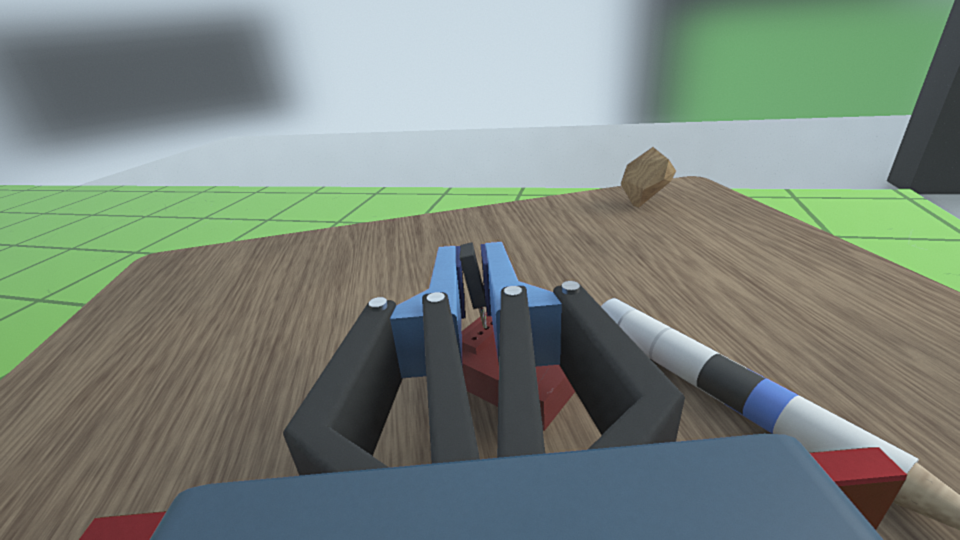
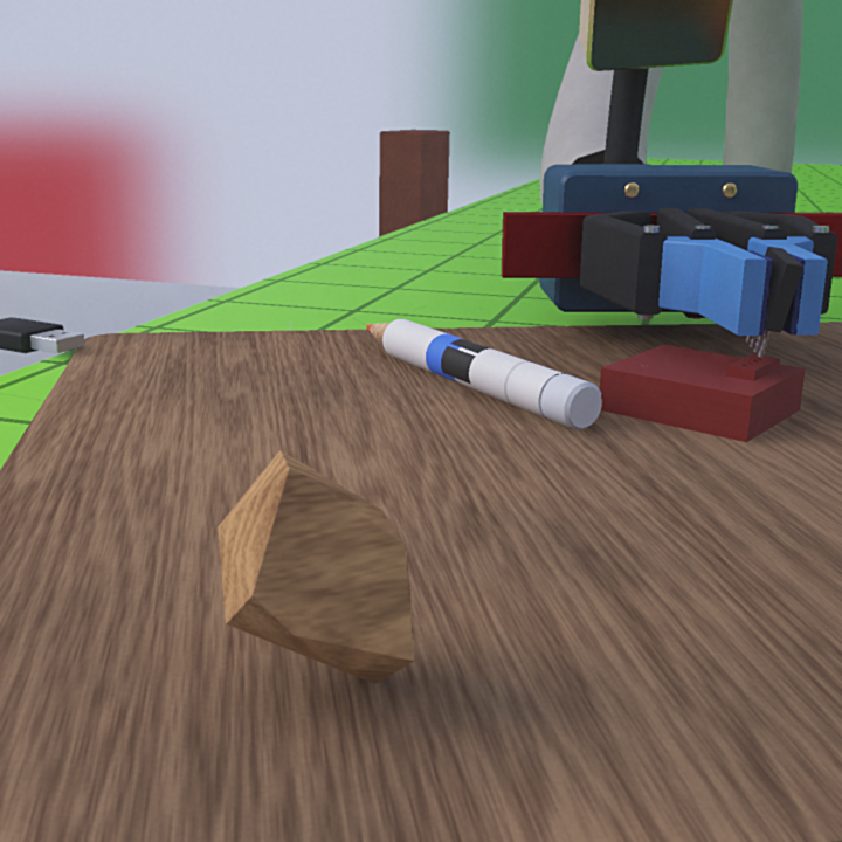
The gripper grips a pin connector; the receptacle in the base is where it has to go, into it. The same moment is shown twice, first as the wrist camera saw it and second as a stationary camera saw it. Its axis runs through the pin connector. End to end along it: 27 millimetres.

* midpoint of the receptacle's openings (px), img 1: (483, 330)
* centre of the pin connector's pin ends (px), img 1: (484, 320)
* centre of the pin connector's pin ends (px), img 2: (754, 349)
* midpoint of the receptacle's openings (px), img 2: (754, 361)
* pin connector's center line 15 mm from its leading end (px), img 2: (771, 297)
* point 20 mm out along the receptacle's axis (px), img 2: (762, 289)
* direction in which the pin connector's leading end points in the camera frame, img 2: [-0.17, 0.89, 0.43]
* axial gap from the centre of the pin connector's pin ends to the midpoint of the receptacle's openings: 3.7 mm
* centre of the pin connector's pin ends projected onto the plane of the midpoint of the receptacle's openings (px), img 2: (752, 362)
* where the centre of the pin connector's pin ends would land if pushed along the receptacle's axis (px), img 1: (485, 329)
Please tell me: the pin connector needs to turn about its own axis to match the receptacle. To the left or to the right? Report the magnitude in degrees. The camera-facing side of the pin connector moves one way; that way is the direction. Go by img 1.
41.3° left
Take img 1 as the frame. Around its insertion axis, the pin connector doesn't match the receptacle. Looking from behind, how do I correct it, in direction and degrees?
Clockwise by 41.3°
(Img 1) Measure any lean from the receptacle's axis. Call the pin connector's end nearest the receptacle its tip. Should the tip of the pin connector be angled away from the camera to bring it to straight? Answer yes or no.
yes
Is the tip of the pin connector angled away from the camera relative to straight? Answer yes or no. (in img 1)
no
